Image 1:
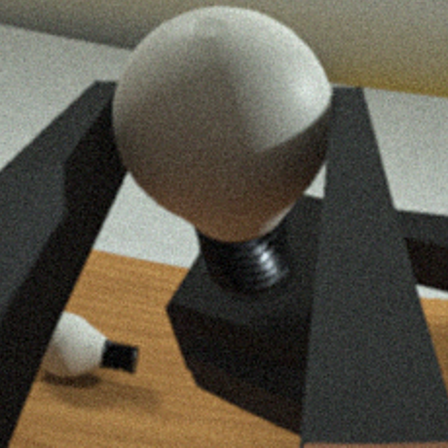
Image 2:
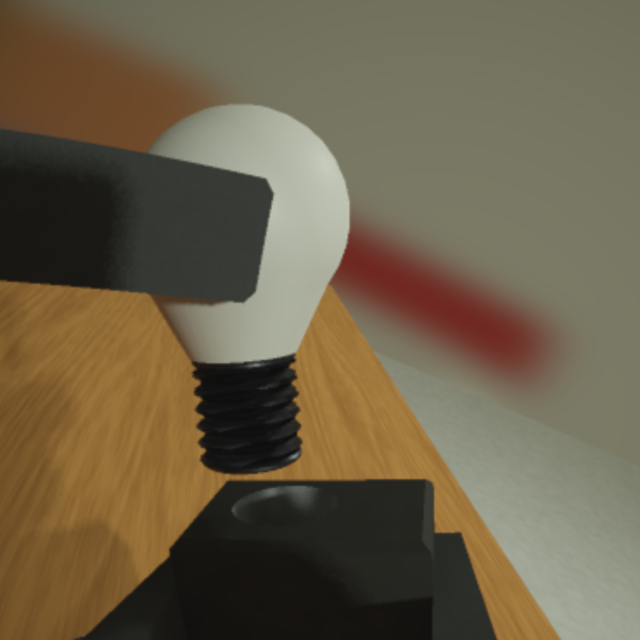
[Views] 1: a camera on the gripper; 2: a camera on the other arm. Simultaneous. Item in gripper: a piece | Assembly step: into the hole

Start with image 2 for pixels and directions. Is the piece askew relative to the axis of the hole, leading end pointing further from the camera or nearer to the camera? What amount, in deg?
0 degrees
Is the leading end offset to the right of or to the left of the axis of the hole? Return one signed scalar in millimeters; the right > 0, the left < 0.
-5
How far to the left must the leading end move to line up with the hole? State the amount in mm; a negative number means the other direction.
-5
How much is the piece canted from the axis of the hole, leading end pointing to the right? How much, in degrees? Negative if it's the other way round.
0
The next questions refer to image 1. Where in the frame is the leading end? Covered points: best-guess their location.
[246, 261]
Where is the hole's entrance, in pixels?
[255, 268]
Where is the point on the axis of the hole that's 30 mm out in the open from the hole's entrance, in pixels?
[239, 168]
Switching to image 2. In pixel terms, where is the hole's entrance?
[285, 504]
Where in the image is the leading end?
[252, 458]
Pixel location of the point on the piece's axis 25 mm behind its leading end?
[239, 301]
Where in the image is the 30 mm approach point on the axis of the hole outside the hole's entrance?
[270, 321]
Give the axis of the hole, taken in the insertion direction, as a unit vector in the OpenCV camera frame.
[0.02, 0.97, 0.23]
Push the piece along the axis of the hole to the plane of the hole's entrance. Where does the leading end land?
[257, 507]
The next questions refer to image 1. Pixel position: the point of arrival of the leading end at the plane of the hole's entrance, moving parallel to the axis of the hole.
[251, 286]
